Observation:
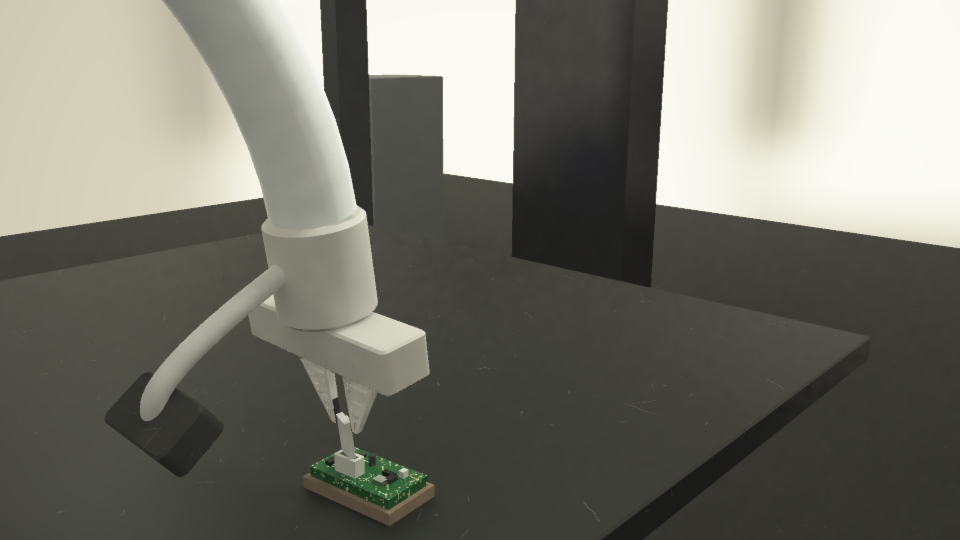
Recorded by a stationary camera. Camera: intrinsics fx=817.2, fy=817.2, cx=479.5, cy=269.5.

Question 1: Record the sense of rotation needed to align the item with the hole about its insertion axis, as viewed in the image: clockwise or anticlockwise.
anticlockwise
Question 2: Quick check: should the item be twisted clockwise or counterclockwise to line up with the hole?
counterclockwise
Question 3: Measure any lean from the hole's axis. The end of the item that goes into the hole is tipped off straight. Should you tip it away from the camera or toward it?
toward
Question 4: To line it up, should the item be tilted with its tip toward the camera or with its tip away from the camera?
Tilt it 5° with its tip toward the camera.
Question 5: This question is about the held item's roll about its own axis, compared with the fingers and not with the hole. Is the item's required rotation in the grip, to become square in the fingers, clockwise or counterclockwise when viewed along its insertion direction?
Counterclockwise
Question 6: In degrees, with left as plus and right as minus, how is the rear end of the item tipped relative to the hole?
+6°
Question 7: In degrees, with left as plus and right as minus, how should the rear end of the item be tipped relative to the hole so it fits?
-6°
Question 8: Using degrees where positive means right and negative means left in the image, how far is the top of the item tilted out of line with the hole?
-6°
